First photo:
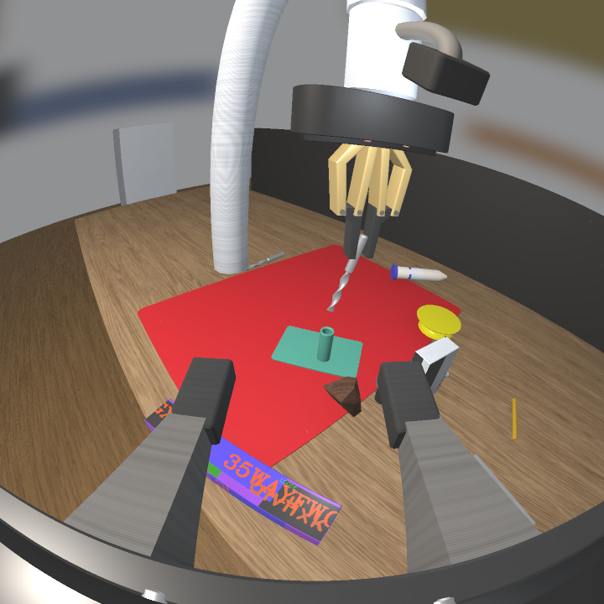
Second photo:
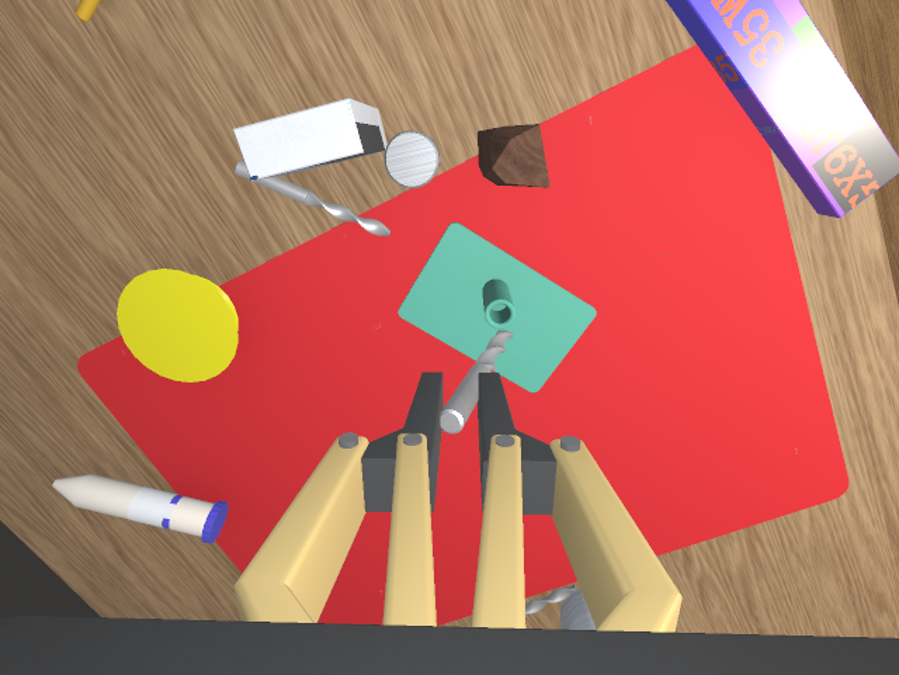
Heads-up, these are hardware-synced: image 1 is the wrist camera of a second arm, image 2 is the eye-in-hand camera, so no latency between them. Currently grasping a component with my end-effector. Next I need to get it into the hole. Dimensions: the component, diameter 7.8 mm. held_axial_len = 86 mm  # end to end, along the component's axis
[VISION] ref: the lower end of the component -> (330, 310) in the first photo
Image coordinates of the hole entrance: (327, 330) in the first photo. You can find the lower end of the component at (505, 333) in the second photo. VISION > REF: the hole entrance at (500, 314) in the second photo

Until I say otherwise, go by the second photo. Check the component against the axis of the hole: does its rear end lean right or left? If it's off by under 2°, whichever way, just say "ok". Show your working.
Leading end at (505, 333)
50 mm back along its center line: (478, 376)
If it were straight, that would be at (515, 385)
The difference has a component of 34.3 px left
At about 2.87 px/mm, that's 34.3 / 2.87 = 12.0 mm
Its rear end leans asin(12.0 / 50) = 14° that way, so its leading end points right
So: Left
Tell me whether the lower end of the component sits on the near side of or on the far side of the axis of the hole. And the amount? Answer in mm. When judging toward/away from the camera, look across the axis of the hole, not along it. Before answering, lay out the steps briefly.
The second photo: leading end at (505, 333), hole at (500, 314)
The first photo: leading end at (330, 310), hole at (327, 330)
Let g be the gap along the axis, d the offset away from the second photo's camera, and s the offset to the right in the second photo
s ≈ 0.6 mm
In the second photo it looks 8.8 mm out along the axis: 0.33 g + 0.94 d = 8.8
In the first photo it looks 21.0 mm out along the axis: 0.78 g + 0.5 d - 0.38 s = 21.0
Solving: g = 27.4 mm, d = -0.2 mm
So: 0.2 mm to the near side
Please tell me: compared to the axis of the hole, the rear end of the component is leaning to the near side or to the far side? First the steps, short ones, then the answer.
Leading end at (505, 333)
50 mm back along its center line: (478, 376)
If it were straight, that would be at (515, 385)
The difference has a component of 13.7 px to the near side
At about 2.58 px/mm, that's 13.7 / 2.58 = 5.3 mm
Its rear end leans asin(5.3 / 50) = 6° that way, so its leading end points to the far side
So: Near side
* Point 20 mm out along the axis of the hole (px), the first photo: (329, 315)
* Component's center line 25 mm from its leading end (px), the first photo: (339, 290)
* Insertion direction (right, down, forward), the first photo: [-0.05, 0.84, 0.55]
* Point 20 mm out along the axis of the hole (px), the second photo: (502, 328)
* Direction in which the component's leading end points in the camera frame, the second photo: [0.29, -0.30, 0.91]
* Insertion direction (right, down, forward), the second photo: [0.03, -0.37, 0.93]
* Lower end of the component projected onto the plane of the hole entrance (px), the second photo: (501, 313)
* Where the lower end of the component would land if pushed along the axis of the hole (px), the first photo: (327, 331)
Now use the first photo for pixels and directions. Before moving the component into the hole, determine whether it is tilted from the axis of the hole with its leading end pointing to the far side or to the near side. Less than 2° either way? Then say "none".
Near side
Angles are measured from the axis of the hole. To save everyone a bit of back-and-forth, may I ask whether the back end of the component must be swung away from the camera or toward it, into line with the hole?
Toward
